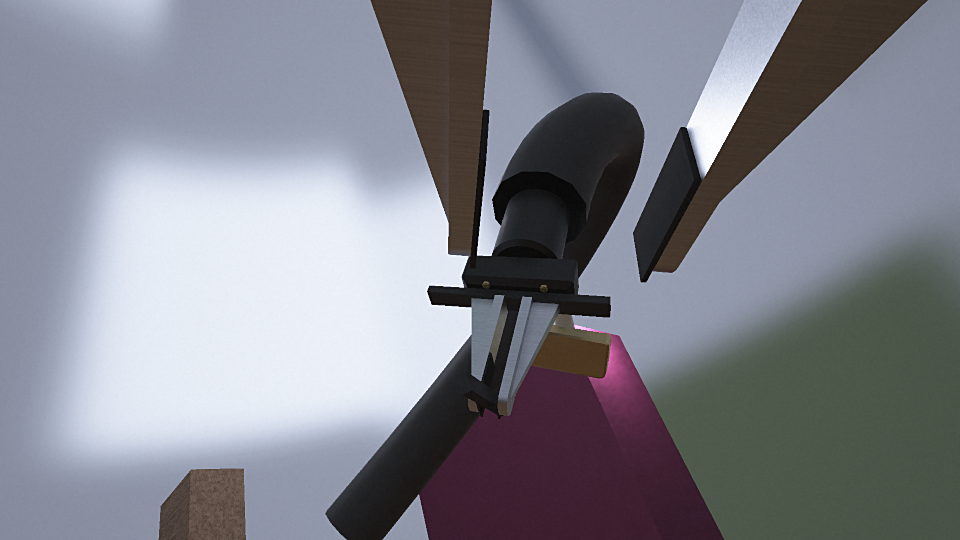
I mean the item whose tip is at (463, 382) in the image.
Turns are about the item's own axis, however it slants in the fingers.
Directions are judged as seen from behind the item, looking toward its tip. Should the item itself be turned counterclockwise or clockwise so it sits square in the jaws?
counterclockwise

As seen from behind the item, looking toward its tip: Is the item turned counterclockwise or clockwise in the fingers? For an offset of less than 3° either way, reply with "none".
clockwise

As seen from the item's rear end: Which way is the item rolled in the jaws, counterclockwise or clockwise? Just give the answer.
clockwise

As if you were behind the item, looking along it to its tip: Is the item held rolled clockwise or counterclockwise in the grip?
clockwise
